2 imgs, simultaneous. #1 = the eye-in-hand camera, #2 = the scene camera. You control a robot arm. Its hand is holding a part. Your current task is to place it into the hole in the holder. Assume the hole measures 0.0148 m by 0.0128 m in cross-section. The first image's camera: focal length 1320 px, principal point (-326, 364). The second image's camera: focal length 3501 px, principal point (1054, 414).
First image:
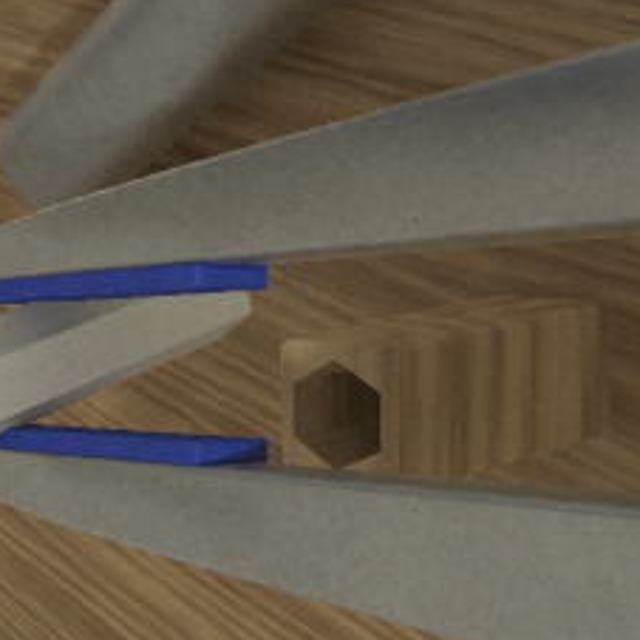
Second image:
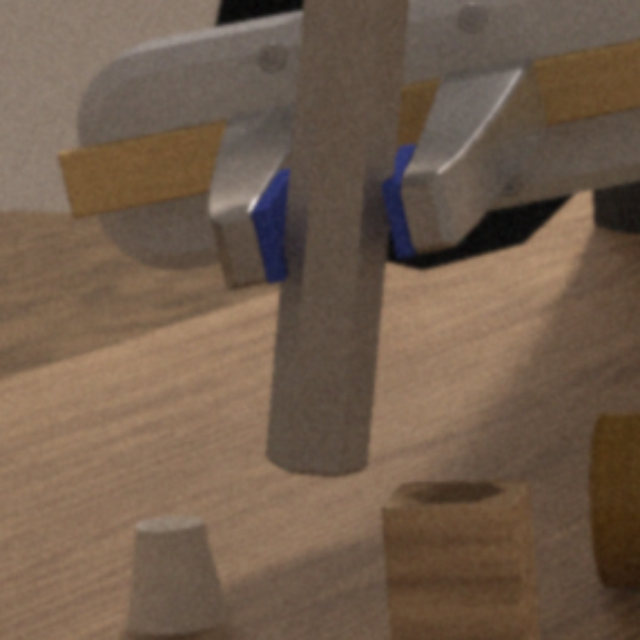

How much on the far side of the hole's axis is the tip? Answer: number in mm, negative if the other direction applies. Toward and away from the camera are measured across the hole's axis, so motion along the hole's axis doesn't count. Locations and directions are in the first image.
8

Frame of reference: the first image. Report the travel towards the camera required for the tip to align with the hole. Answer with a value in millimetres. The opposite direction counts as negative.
8

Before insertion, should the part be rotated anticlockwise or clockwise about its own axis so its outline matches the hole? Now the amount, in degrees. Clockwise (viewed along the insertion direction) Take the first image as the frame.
clockwise, 6 degrees

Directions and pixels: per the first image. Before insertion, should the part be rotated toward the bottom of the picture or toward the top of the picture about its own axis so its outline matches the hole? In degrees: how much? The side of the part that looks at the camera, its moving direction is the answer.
down, 6 degrees

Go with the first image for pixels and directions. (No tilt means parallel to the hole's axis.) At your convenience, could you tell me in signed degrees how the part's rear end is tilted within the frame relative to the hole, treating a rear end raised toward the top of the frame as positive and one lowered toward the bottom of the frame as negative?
-9°
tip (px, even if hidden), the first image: (213, 287)
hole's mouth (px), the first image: (335, 415)
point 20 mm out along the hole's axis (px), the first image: (227, 442)
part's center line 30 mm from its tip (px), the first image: (51, 353)
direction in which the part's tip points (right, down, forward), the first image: [0.85, -0.30, 0.43]
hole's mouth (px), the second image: (456, 493)
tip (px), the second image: (316, 468)
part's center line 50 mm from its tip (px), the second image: (347, 113)
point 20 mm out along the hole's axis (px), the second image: (447, 356)
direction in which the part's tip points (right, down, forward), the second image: [-0.12, 0.98, 0.17]
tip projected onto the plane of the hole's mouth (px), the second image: (319, 518)
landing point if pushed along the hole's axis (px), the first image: (250, 280)

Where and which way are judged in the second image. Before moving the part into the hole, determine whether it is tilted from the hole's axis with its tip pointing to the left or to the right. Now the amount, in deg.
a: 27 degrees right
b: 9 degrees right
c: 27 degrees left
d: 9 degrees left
d

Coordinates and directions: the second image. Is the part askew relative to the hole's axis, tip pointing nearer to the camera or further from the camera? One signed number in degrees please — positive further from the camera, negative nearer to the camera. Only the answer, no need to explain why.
0

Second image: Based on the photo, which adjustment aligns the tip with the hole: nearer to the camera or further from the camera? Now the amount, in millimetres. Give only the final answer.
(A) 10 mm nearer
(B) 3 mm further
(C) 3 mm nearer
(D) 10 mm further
D
